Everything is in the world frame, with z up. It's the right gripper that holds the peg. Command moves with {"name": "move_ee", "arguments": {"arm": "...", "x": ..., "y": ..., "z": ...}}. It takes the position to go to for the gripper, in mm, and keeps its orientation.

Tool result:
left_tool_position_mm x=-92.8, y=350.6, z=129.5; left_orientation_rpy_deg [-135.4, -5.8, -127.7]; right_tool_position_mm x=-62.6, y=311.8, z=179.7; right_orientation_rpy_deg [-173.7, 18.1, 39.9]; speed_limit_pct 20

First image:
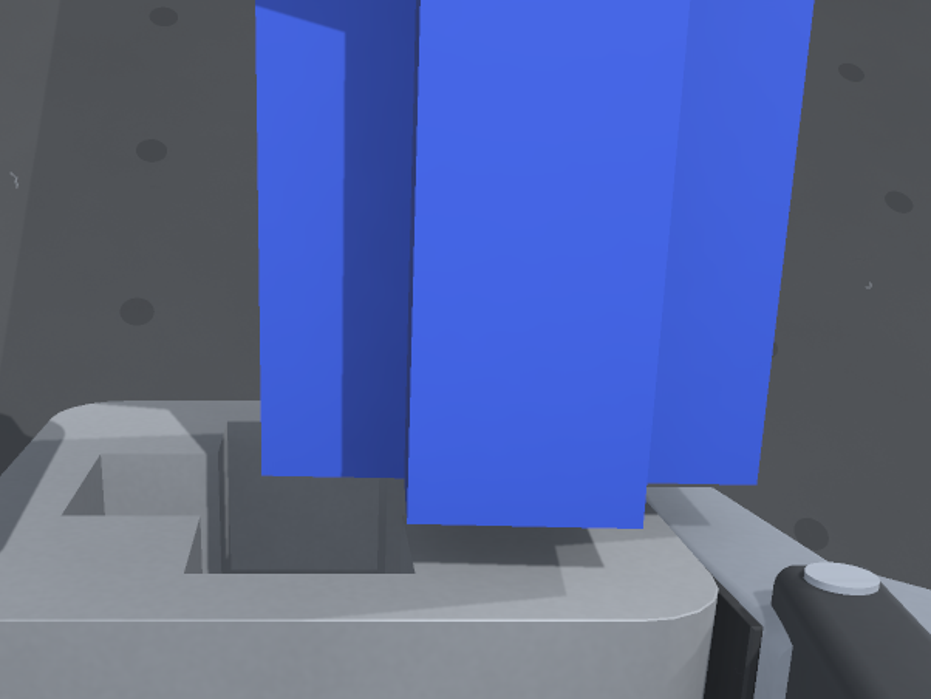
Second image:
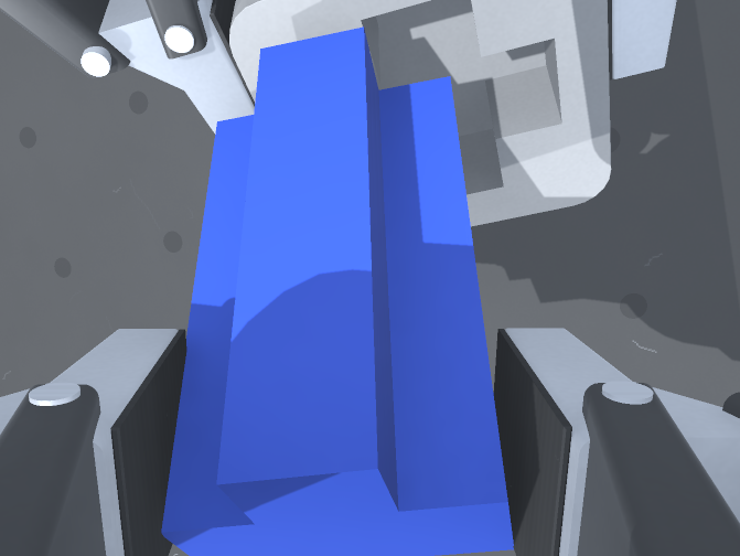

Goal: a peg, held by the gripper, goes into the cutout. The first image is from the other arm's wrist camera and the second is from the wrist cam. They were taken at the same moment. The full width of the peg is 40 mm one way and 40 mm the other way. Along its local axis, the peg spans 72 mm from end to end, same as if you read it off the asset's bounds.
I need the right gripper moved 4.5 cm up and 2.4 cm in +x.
{"name": "move_ee", "arguments": {"arm": "right", "x": -38.6, "y": 311.8, "z": 224.7}}
